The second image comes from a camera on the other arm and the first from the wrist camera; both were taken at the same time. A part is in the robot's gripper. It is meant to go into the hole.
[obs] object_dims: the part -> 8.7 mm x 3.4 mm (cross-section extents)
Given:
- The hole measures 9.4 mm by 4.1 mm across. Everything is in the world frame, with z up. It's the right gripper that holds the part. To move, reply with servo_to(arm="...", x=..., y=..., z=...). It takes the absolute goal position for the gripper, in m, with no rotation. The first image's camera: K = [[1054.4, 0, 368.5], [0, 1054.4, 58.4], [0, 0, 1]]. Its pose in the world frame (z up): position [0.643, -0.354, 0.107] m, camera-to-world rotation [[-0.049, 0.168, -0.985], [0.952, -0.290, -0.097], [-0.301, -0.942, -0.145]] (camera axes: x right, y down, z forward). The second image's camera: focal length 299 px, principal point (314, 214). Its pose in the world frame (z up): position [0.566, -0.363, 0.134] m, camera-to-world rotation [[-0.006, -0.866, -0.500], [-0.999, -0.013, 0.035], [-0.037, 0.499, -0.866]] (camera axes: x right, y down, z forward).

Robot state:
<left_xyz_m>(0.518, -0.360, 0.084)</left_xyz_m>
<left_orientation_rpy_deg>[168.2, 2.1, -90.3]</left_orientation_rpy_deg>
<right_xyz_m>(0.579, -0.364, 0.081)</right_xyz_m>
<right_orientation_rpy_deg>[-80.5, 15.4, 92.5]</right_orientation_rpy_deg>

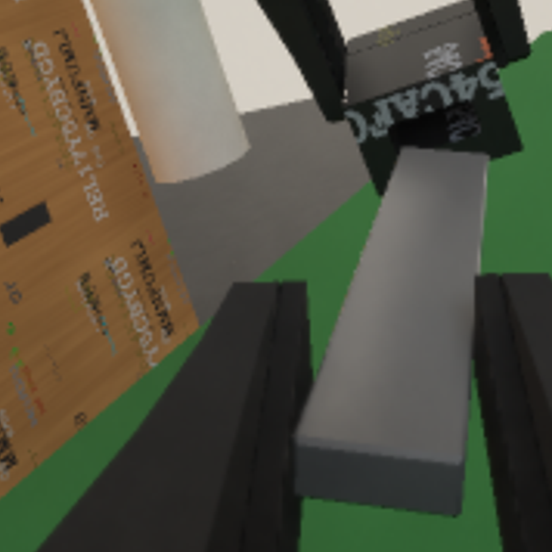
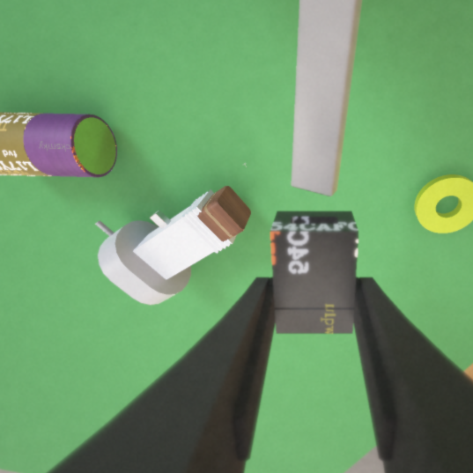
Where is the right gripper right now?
(0.579, -0.364, 0.081)
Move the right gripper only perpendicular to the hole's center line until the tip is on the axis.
servo_to(arm="right", x=0.579, y=-0.364, z=0.083)
